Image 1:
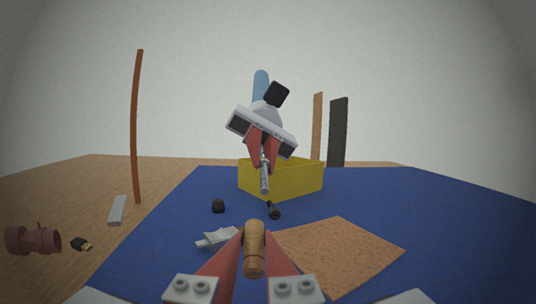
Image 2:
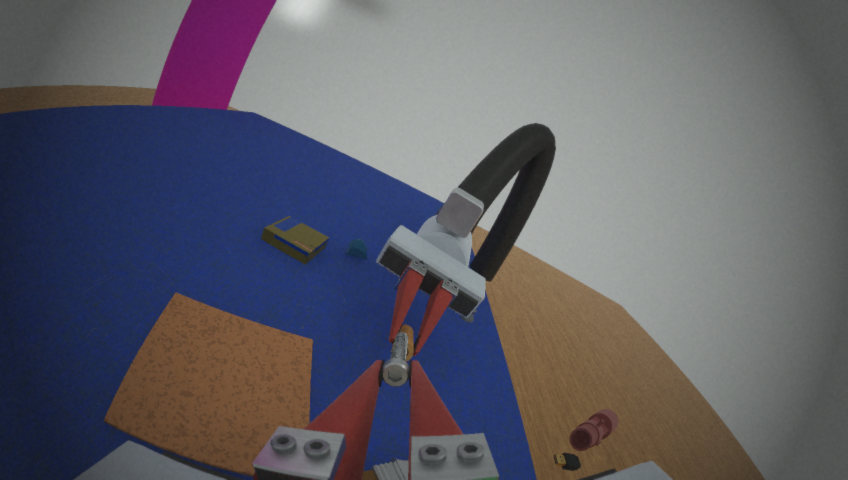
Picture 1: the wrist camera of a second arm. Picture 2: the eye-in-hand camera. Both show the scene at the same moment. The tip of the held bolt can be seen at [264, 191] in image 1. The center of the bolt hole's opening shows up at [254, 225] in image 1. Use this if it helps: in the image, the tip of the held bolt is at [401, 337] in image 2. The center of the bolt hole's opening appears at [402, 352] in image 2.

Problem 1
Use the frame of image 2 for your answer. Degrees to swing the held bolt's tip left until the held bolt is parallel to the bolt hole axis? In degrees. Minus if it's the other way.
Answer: 1
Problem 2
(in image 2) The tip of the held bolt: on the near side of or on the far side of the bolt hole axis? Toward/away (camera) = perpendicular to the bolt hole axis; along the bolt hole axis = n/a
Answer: Near side
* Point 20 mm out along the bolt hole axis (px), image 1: [254, 209]
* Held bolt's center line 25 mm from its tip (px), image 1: [264, 176]
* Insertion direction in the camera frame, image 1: [0.04, 0.41, -0.91]
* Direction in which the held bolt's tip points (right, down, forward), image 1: [0.03, 0.41, -0.91]
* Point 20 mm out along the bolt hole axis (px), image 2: [401, 363]
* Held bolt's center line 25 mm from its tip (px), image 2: [399, 352]
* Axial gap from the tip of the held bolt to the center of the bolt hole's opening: 24 mm
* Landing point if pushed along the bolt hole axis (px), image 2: [403, 327]
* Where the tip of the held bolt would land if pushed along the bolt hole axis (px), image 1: [265, 210]
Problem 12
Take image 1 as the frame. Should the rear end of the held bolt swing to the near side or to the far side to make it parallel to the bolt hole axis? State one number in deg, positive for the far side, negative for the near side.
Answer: 0
